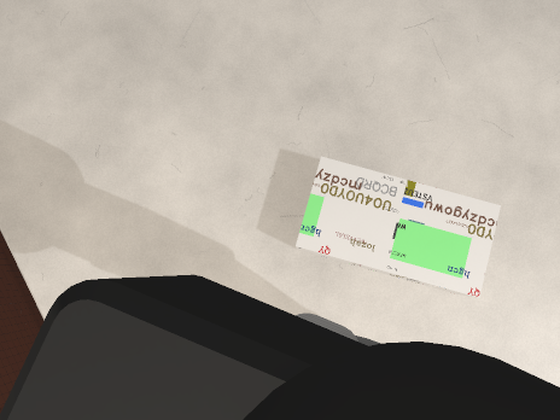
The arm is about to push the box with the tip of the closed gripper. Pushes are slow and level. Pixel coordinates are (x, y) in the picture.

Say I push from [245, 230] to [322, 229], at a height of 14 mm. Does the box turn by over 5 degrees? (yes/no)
no
